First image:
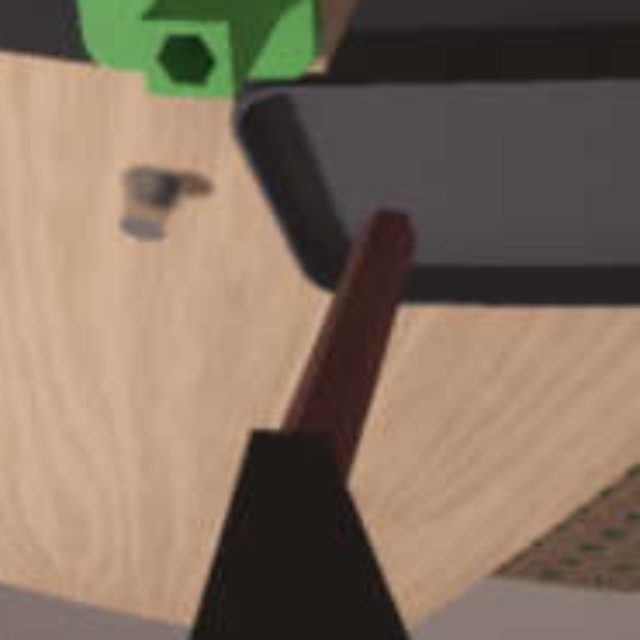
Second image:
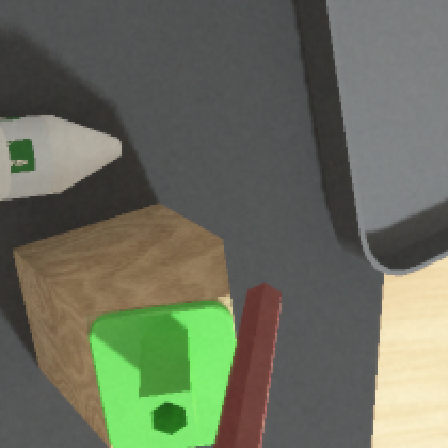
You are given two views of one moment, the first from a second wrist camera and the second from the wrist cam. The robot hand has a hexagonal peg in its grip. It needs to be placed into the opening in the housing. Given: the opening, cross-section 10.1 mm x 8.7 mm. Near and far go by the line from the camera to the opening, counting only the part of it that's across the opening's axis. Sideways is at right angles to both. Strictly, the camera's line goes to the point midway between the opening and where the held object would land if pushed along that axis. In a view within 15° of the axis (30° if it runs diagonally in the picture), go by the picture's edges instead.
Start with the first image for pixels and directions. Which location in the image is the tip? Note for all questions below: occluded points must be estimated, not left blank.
[389, 231]
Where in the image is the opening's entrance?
[186, 60]
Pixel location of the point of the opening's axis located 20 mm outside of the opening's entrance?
[144, 120]
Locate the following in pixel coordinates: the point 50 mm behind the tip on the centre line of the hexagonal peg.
[333, 396]
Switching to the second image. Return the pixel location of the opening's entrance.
[168, 418]
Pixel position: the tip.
[264, 298]
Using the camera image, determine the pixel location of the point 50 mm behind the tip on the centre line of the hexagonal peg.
[243, 415]
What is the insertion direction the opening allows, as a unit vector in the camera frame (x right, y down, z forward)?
[-0.05, -0.42, 0.91]
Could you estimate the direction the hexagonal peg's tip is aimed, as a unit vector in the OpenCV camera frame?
[0.13, -0.42, 0.90]
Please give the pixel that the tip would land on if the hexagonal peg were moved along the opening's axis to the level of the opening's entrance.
[262, 292]
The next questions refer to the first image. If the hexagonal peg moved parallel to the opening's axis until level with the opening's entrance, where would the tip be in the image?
[392, 220]
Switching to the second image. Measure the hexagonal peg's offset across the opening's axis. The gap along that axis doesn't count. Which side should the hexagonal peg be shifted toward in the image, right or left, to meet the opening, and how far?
Left, 25.7 mm
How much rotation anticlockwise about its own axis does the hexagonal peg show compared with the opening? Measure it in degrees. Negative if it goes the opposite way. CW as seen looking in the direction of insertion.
-9
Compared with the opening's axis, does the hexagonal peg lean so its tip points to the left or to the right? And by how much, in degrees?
Right, 10°
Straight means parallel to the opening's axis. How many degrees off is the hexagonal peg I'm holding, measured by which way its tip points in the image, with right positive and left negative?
10°
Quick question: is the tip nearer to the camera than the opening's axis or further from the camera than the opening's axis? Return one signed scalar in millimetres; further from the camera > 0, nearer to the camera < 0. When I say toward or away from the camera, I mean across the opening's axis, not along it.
-32.5
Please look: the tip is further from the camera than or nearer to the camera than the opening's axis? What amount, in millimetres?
Nearer, 32.5 mm
